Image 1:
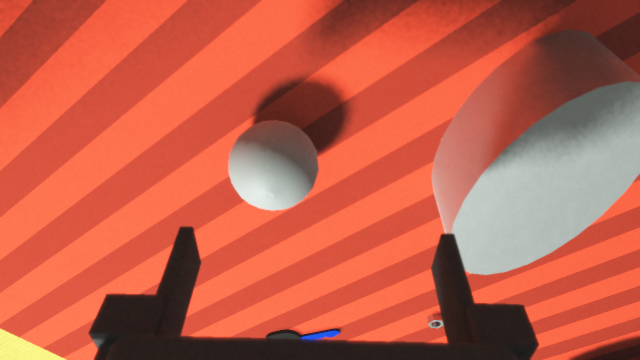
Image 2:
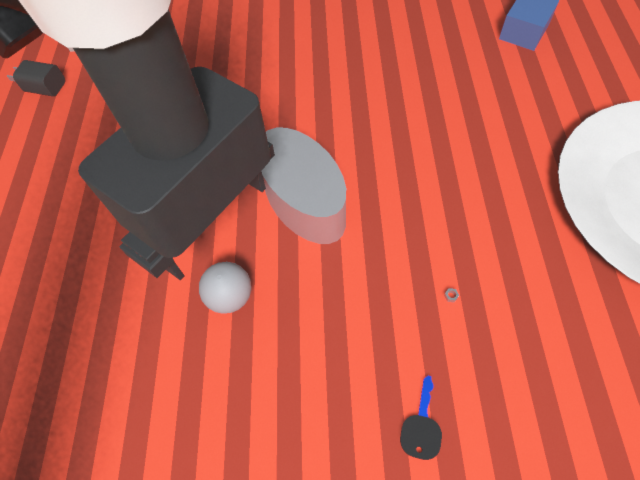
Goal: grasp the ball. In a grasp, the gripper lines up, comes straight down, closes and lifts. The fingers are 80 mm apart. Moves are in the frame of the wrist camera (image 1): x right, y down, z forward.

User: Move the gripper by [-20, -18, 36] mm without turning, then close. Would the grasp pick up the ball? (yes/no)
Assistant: no

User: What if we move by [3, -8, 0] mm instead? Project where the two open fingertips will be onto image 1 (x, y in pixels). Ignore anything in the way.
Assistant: [206, 221] and [443, 227]

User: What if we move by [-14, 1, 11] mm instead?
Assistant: [166, 243] and [388, 249]
